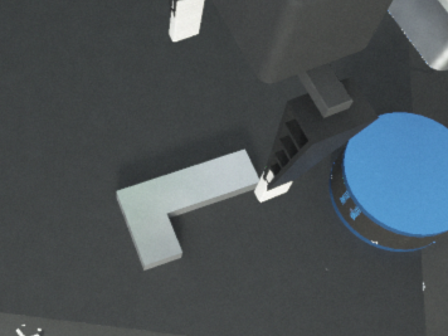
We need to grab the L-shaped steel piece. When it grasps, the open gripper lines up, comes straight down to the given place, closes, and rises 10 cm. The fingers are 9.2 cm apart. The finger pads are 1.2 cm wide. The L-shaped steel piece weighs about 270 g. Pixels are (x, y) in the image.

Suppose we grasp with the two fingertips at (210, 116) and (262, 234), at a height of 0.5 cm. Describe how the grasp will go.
It's held firmly, and lifts cleanly.
